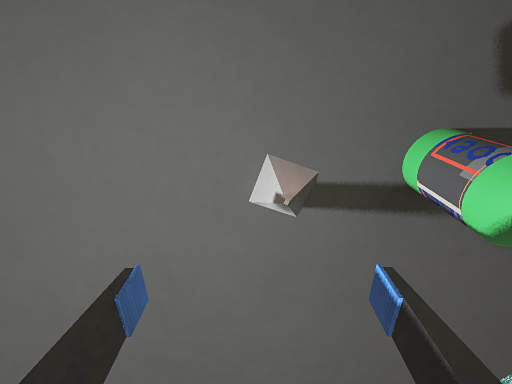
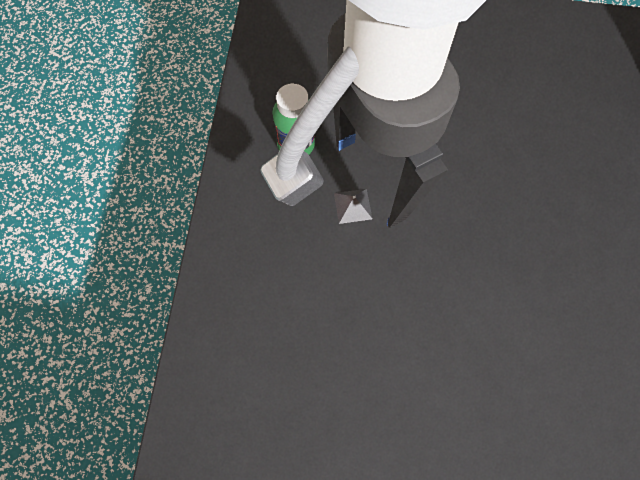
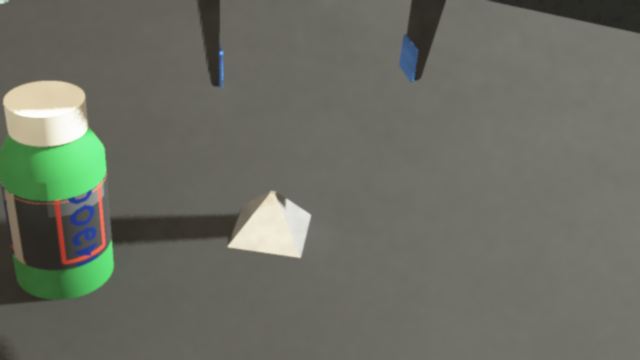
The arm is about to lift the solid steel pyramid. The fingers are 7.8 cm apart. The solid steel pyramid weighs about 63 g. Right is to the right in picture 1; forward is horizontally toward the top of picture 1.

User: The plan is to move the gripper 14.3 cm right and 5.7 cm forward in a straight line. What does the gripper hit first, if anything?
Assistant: The bottle
